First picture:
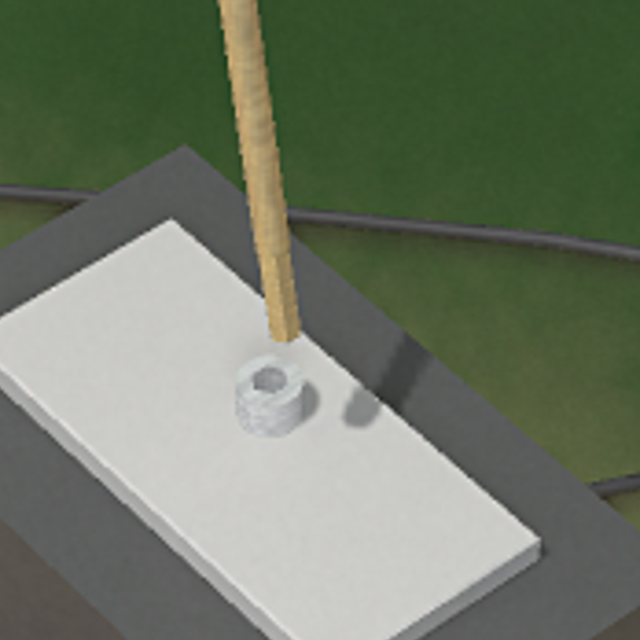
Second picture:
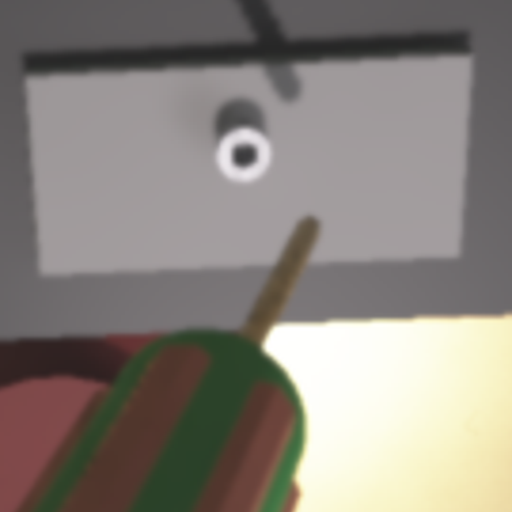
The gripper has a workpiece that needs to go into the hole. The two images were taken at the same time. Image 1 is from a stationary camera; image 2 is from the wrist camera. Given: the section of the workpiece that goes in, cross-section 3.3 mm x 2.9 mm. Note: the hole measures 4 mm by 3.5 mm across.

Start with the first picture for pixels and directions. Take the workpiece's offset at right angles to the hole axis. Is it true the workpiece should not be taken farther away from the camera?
No

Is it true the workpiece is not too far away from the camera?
Yes

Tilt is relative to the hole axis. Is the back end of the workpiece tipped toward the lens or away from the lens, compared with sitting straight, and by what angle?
Away from the lens, 12°

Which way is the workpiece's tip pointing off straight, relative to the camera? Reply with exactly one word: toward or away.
toward

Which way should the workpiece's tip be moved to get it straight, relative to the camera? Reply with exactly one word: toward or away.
away

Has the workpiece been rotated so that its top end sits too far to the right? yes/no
no

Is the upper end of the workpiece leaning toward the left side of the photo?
Yes

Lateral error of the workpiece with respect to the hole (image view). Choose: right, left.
Right

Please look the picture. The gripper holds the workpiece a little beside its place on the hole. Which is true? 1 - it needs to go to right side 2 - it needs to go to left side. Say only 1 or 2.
2

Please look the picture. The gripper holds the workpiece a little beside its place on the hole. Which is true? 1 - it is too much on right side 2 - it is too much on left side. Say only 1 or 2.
1
